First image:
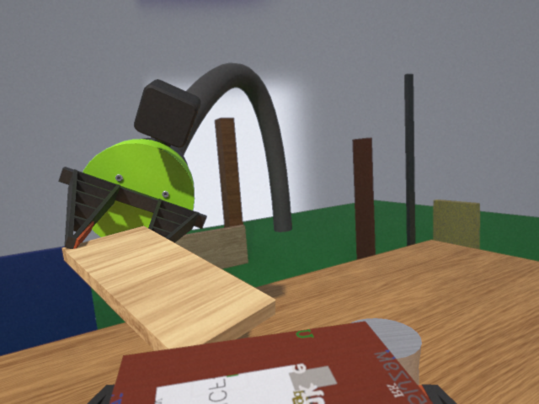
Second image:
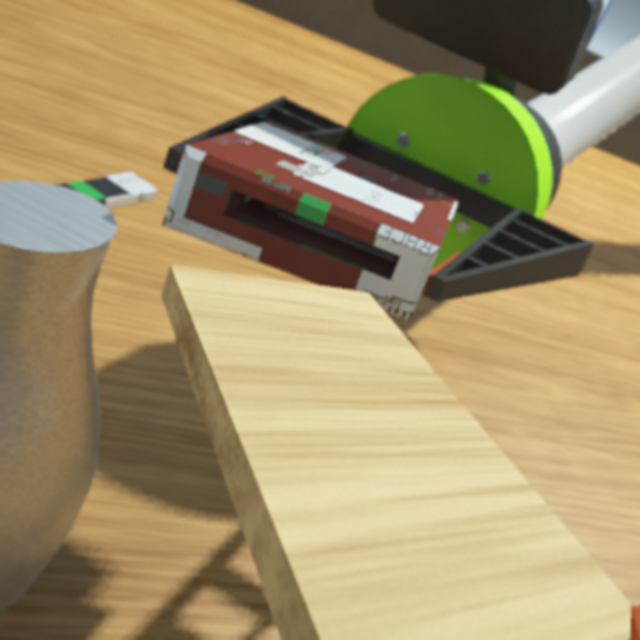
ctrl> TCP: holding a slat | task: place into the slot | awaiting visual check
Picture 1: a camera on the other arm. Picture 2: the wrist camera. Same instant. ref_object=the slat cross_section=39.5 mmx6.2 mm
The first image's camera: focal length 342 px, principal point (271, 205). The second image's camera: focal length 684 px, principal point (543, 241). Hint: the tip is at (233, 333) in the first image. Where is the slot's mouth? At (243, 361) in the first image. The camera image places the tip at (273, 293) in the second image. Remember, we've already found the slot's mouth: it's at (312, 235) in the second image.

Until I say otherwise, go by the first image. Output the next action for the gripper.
Swing the slat's tail end 33° to the right and 8° away from the viewer, pivoting on its tip. Move the slat 1.2 mm to the right and 6.6 mm toward the viewer. Then guide it straight in.

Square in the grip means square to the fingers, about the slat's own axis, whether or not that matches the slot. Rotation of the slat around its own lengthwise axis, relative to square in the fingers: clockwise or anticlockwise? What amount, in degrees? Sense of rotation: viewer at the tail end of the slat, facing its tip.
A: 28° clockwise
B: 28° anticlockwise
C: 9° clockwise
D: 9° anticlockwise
A

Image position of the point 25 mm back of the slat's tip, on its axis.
(188, 300)

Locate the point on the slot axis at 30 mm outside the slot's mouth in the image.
(230, 299)

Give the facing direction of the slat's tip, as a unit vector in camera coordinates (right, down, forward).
[0.73, 0.23, -0.65]

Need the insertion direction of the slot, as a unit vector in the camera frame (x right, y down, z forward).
[0.22, 0.26, -0.94]

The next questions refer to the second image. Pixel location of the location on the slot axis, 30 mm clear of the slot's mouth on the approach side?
(266, 277)

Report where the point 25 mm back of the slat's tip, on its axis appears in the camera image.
(313, 357)

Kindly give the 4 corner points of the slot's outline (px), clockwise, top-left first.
(231, 188), (400, 256), (390, 281), (222, 215)

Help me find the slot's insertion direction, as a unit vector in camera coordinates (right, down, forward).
[-0.04, -0.27, 0.96]

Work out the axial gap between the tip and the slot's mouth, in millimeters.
21.1 mm

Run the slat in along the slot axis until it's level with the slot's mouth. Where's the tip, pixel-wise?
(304, 262)

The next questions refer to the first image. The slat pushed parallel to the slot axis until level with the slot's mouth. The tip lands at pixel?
(242, 383)

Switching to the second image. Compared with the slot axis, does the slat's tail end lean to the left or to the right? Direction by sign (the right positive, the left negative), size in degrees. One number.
32

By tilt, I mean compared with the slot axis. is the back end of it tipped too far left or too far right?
right
